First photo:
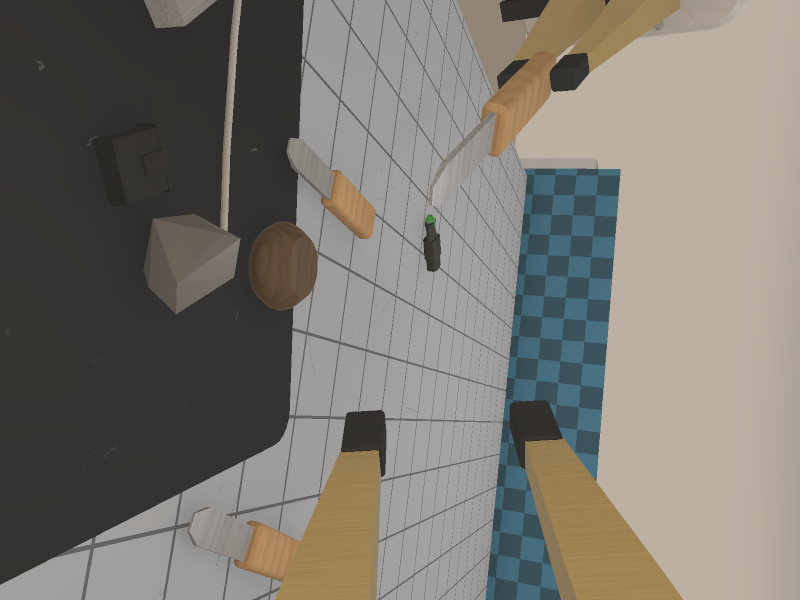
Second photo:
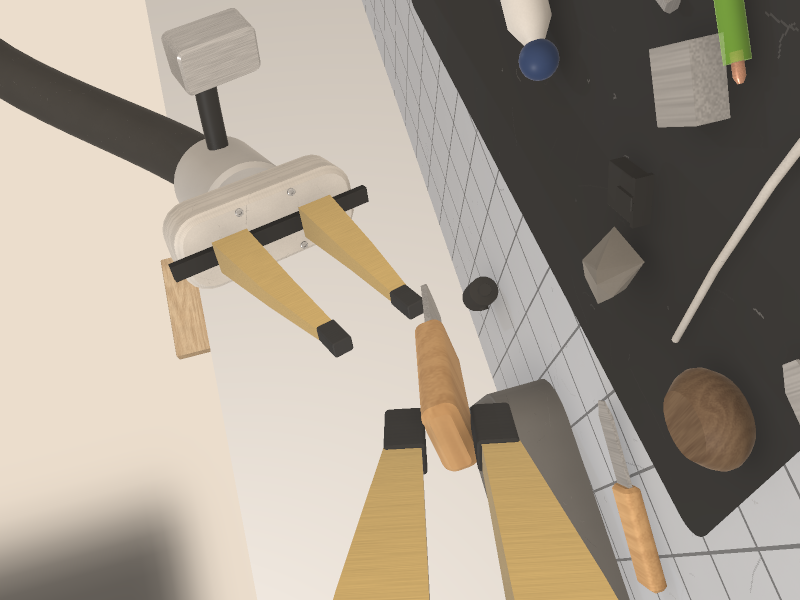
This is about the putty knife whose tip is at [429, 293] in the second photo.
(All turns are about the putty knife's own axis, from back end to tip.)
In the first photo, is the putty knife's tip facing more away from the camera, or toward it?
Toward
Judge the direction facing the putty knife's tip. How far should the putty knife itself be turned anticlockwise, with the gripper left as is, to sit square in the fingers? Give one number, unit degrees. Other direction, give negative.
20
